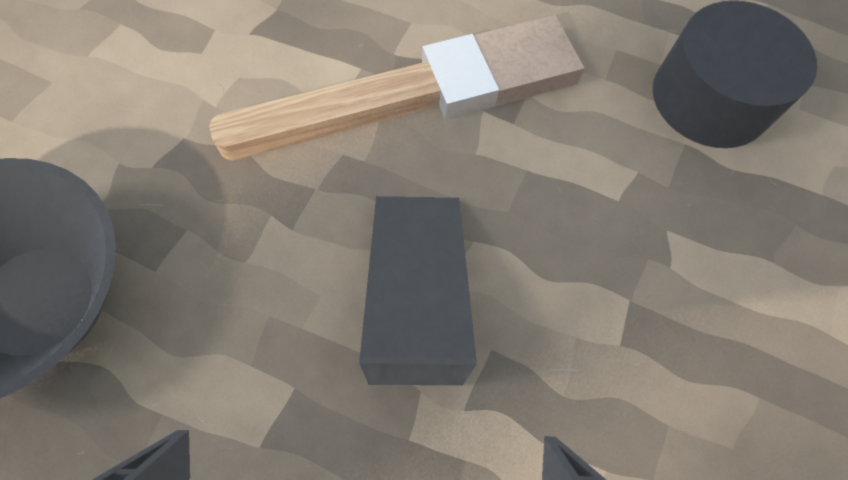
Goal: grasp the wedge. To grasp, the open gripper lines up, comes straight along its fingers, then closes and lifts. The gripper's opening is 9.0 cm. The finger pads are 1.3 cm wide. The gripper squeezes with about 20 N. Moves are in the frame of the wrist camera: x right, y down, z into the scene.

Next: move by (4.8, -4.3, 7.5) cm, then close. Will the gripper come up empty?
Yes

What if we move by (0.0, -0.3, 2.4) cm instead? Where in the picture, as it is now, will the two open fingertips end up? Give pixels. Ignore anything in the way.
(223, 412) and (525, 418)

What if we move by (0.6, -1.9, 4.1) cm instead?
(259, 348) and (532, 354)

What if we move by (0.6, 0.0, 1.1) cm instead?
(227, 438) and (554, 444)
